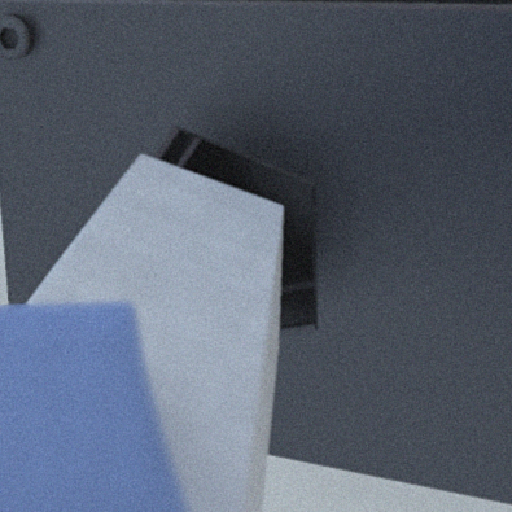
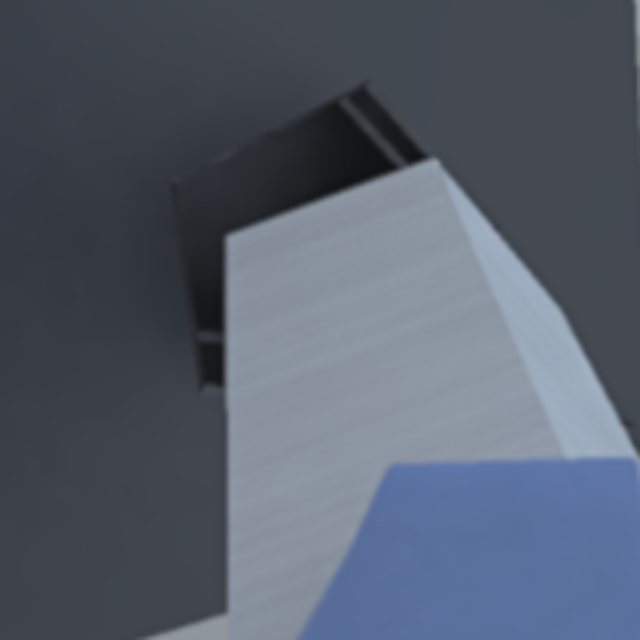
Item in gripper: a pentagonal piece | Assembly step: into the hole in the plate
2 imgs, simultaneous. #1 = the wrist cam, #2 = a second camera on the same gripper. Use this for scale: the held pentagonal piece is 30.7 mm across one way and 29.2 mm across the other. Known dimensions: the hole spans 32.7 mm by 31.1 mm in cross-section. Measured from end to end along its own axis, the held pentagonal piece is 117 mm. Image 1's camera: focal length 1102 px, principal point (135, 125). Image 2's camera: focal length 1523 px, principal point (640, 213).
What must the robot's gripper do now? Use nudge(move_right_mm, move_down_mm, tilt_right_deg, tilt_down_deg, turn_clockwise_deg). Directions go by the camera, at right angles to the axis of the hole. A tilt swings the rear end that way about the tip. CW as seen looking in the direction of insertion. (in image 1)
nudge(-0.5, 2.0, -16, 4, -2)
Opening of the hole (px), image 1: (215, 246)
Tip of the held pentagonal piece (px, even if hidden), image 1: (179, 269)
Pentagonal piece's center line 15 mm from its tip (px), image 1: (163, 310)
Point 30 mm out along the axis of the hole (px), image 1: (120, 332)
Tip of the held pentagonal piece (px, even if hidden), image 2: (383, 319)
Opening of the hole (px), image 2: (334, 259)
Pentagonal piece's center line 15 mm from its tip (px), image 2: (400, 389)
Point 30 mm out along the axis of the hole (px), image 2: (459, 349)
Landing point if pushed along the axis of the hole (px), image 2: (330, 279)
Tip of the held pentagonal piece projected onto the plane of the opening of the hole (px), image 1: (219, 233)
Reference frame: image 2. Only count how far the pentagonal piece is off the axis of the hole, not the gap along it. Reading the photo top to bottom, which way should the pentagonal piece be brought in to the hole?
Toward the top
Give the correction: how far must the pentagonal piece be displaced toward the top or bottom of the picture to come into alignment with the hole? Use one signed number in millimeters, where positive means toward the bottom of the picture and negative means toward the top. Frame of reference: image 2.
-2.0 mm
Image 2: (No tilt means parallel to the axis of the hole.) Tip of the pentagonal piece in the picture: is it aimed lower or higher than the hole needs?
higher
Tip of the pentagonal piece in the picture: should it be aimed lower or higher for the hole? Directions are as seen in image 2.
lower
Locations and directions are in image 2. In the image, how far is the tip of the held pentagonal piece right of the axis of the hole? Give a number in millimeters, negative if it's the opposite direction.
-0.5
